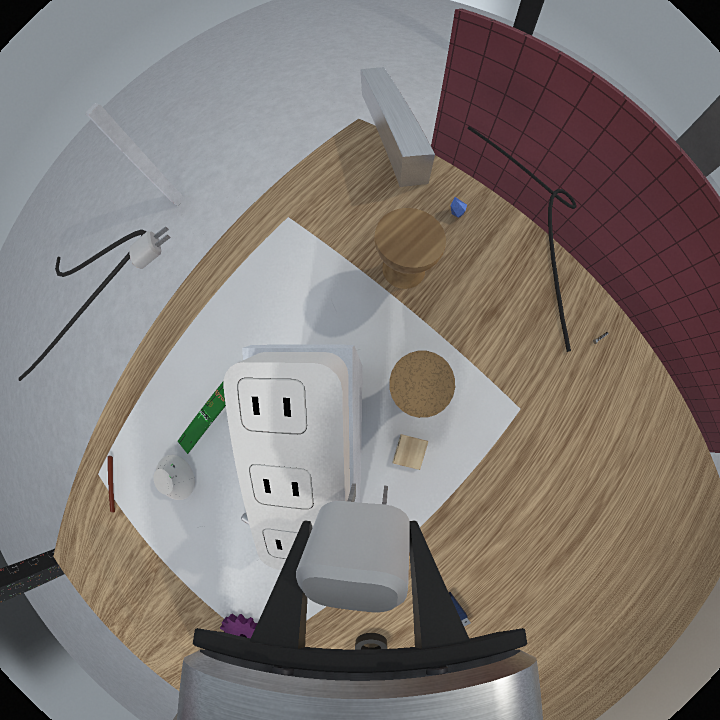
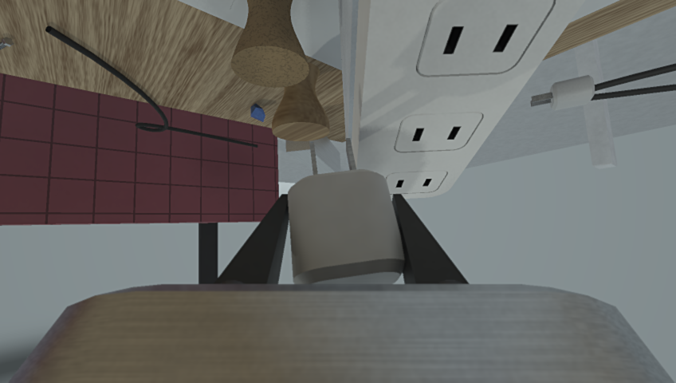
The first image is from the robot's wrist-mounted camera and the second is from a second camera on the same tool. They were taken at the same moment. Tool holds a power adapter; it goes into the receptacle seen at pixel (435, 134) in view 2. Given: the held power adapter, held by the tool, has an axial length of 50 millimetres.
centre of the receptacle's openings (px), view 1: (281, 487)
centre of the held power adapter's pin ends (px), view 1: (370, 490)
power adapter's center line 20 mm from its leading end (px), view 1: (363, 525)
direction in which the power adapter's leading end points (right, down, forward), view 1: [0.14, -0.26, 0.95]
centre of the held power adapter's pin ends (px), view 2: (330, 145)
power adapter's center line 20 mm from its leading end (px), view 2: (337, 193)
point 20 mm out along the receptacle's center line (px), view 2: (447, 184)
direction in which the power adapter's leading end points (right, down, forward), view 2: [-0.14, -0.86, 0.49]
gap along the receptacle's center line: 0.9 mm
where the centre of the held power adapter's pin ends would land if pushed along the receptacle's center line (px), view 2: (330, 143)
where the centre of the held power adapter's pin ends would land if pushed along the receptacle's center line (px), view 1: (370, 488)
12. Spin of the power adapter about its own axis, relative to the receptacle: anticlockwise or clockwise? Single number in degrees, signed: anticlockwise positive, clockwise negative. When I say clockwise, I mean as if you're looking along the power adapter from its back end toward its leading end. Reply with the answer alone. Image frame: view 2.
0
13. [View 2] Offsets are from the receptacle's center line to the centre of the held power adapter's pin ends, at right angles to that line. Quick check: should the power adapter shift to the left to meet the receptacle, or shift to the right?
It should shift to the right.
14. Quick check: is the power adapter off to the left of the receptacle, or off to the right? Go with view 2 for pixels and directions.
It's off to the left.
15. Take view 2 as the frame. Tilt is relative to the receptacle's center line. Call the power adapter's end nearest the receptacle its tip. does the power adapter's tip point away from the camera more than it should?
yes
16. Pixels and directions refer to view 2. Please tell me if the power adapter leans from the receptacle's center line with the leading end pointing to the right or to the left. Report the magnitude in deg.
6° left
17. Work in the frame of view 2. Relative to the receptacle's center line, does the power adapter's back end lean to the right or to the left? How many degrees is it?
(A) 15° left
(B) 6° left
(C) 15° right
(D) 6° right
D
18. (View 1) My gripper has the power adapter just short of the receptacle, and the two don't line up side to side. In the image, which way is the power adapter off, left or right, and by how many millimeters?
Right, 35.5 mm
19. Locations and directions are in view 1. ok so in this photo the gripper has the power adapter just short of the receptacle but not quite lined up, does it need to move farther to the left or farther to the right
farther to the left
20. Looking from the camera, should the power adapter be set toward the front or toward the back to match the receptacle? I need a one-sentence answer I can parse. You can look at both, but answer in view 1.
It should be set toward the back.
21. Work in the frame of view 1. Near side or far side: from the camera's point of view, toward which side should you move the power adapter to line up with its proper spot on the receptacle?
Far side
